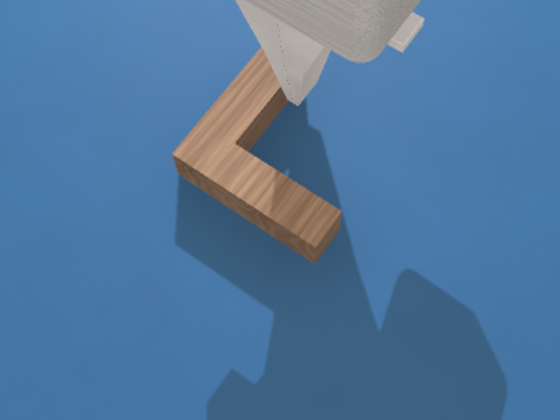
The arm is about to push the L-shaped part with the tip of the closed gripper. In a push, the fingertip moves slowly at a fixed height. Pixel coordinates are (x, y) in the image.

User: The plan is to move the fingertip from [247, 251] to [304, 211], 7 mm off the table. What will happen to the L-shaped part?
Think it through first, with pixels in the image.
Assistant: In the image, it goes mostly right.
The center of mass is at [255, 152]. Projected to the push's height, it's at [256, 157].
The push's line passes below the center of mass.
Pushing right, below the center of mass, turns it counterclockwise.
Answer: It slides, and turns counterclockwise by about 25° (seen from above).
